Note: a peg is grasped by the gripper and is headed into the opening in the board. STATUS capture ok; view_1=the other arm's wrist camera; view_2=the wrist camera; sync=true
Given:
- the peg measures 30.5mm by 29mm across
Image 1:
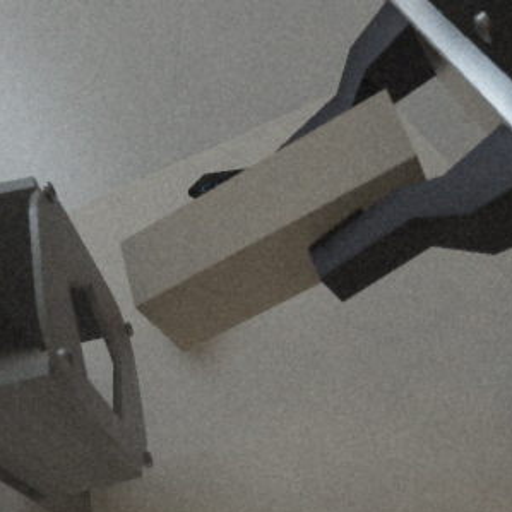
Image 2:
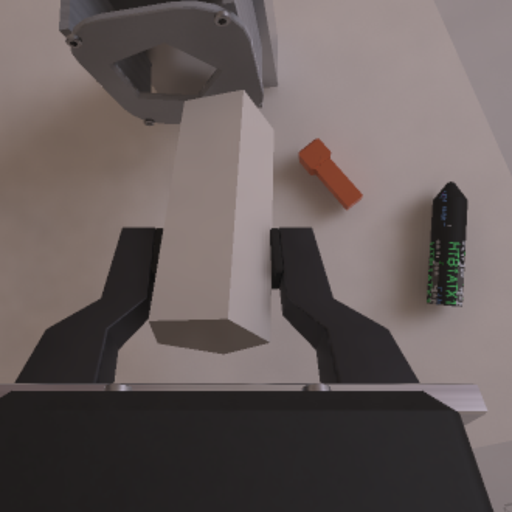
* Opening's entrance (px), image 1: (99, 345)
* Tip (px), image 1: (159, 295)
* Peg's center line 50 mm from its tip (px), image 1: (331, 202)
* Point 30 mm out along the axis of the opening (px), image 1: (226, 316)
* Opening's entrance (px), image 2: (166, 77)
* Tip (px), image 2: (225, 126)
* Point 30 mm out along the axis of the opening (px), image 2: (164, 168)
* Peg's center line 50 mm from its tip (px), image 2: (212, 261)
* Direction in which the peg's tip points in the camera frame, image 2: [0.08, -0.88, 0.48]
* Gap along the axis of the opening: 14.0 mm
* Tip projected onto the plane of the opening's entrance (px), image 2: (225, 86)
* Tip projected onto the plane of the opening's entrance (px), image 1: (105, 307)

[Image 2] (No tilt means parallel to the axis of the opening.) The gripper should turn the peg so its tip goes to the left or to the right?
So the tip goes to the left.

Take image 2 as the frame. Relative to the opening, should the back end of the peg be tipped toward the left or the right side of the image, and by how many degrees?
Toward the right side, 5 degrees

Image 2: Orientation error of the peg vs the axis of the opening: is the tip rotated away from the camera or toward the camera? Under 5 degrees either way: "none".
Away

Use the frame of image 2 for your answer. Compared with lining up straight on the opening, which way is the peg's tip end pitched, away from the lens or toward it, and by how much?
Away from the lens, 21°

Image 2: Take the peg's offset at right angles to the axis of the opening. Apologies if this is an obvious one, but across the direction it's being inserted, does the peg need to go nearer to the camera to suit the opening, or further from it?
nearer

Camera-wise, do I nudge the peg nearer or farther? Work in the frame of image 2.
nearer

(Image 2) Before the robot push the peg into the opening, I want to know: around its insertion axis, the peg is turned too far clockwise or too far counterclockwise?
Too far clockwise

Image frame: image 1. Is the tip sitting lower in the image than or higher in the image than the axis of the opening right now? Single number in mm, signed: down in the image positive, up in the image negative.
-8.5

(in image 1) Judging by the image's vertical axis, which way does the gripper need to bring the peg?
Down

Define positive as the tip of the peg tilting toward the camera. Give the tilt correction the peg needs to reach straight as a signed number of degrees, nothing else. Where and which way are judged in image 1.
17
